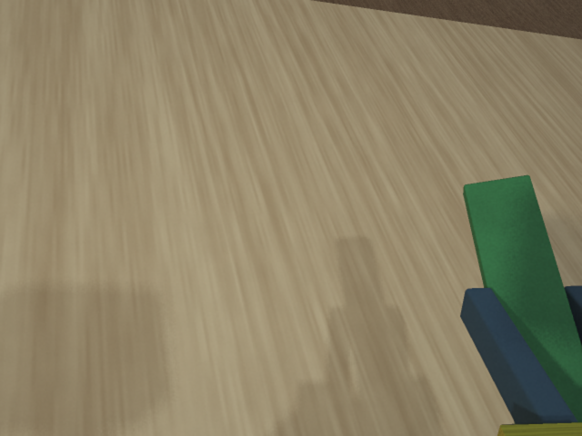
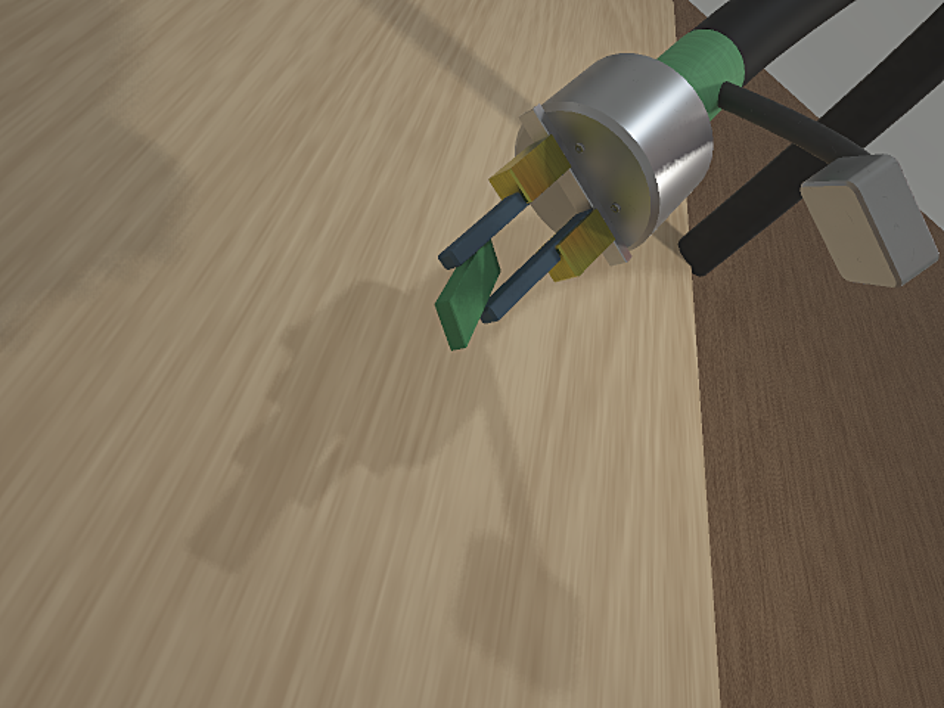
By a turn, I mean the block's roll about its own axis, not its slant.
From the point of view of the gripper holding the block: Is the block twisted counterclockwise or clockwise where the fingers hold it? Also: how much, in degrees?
counterclockwise, 16.4°
